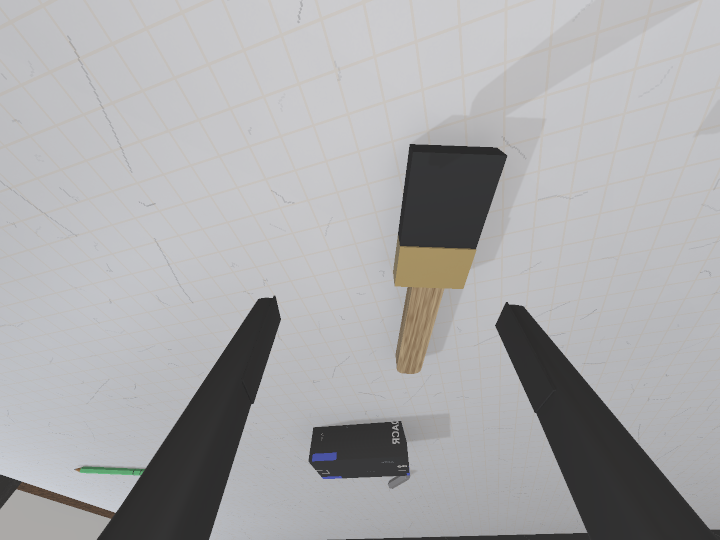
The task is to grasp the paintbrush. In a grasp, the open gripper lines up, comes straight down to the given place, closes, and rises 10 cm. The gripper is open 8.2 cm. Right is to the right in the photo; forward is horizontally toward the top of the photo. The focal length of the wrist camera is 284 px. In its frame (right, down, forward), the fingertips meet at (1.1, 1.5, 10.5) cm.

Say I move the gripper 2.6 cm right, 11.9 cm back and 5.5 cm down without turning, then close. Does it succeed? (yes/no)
no

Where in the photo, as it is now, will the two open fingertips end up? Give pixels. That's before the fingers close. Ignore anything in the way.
(355, 366) and (461, 369)

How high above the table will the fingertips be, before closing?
0.3 cm

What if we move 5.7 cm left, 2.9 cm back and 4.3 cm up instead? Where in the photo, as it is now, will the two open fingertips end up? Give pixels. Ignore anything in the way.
(83, 464) and (340, 473)

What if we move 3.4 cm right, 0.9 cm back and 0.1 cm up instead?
(369, 328) and (582, 334)

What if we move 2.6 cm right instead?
(349, 309) and (572, 315)

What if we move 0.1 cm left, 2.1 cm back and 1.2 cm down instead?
(290, 320) and (473, 325)

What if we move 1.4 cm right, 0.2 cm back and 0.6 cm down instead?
(319, 299) and (529, 305)

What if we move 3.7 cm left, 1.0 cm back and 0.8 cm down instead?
(199, 310) and (394, 315)

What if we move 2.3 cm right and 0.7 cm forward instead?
(340, 295) and (572, 302)

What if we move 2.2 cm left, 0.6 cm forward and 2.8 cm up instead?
(172, 361) and (463, 370)
